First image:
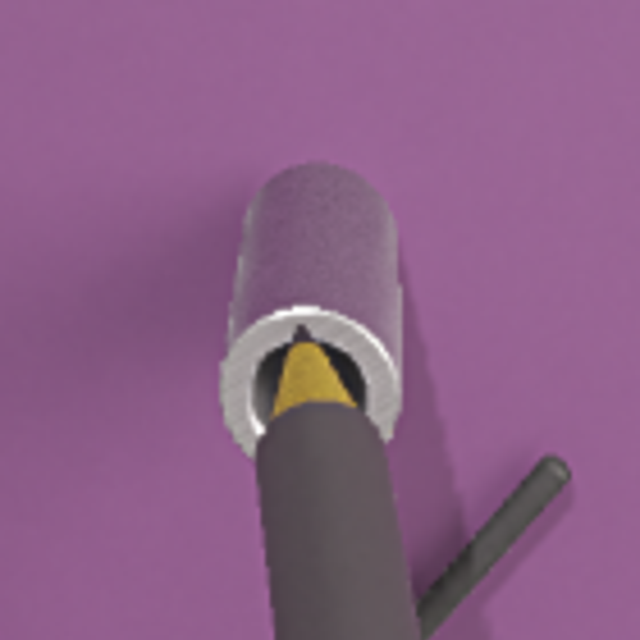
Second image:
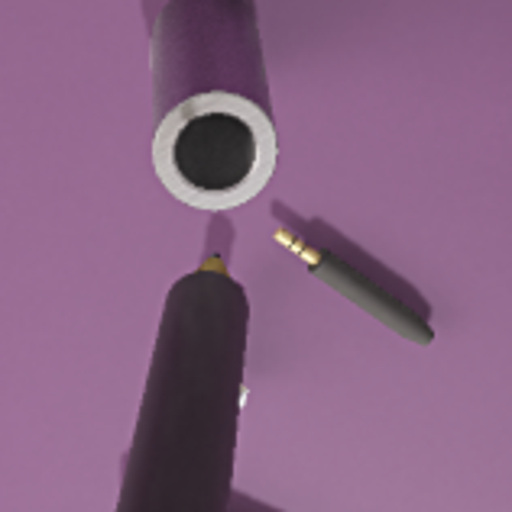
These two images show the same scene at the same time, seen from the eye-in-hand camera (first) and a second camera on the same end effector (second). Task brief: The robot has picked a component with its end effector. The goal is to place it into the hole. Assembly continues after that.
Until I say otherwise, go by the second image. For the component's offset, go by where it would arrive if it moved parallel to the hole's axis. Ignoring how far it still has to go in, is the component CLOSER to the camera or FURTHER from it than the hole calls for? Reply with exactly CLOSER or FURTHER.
FURTHER

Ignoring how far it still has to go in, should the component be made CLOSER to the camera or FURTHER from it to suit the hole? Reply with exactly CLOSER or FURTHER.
CLOSER

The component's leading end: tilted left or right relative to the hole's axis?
Right

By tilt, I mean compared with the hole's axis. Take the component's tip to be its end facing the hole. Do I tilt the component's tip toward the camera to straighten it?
Yes.
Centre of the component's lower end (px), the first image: [301, 329]
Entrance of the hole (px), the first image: [309, 399]
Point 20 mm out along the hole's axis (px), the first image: [305, 465]
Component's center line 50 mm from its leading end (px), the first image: [337, 571]
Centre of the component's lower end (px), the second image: [215, 255]
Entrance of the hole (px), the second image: [215, 154]
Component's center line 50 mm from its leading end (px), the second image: [198, 360]
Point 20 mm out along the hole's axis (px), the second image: [220, 200]
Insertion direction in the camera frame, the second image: [-0.02, -0.70, 0.72]
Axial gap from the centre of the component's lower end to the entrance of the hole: 13.5 mm
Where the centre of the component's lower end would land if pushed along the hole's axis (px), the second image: [213, 223]
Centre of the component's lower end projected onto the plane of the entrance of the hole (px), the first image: [304, 288]
